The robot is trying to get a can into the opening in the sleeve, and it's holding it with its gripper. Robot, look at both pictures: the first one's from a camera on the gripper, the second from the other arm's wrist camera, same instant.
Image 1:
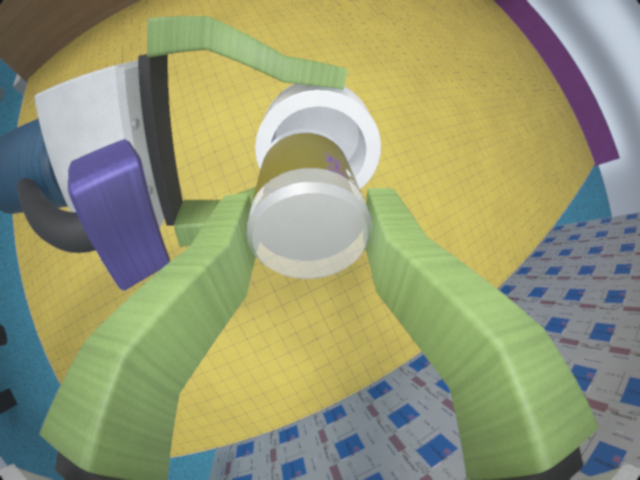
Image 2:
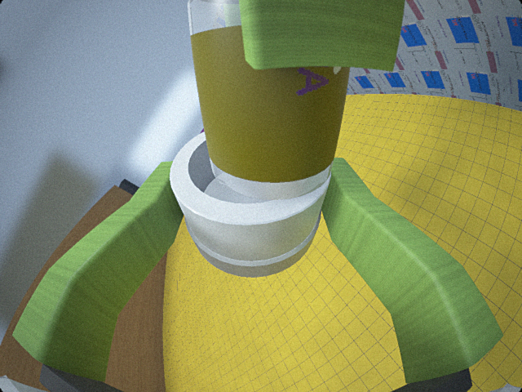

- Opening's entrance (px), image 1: (318,153)
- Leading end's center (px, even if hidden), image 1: (304,166)
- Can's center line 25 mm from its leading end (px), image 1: (306,195)
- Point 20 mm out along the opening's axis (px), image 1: (319,172)
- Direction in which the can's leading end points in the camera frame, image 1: [-0.09, -0.68, 0.73]
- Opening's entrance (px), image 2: (249,155)
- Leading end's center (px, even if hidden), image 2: (271,162)
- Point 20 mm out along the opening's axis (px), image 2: (247,102)
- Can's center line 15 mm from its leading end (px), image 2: (272,120)
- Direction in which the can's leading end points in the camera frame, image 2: [0.02, 0.72, 0.70]
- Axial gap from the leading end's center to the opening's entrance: 1 mm
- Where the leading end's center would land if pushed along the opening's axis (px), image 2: (271,165)
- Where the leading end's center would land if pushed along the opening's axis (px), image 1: (304,165)
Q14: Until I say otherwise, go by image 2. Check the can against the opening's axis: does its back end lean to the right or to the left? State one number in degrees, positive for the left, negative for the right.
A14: +0.8
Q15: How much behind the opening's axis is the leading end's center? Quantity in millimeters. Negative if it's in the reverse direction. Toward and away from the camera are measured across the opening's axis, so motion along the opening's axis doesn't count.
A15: -5
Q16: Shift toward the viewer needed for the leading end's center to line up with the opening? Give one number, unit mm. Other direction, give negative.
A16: -5
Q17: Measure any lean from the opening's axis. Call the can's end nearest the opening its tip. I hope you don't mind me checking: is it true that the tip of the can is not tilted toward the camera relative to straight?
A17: No
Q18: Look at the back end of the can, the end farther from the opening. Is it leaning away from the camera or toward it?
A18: Away
